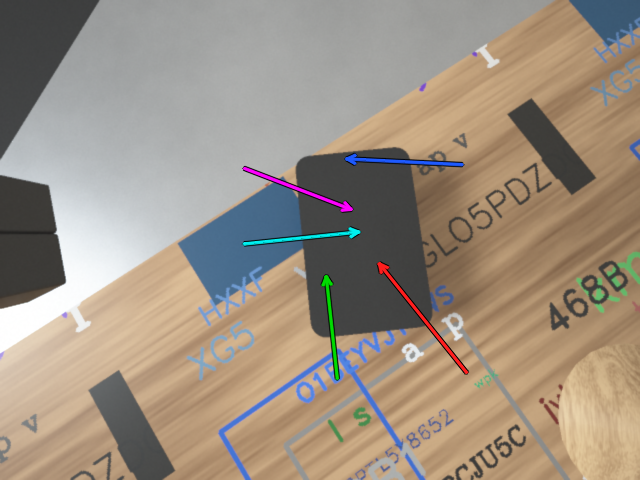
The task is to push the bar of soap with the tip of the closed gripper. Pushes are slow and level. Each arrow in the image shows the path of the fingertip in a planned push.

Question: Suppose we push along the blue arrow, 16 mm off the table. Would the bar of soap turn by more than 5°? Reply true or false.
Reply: true

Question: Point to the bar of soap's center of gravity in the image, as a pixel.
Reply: (359, 242)
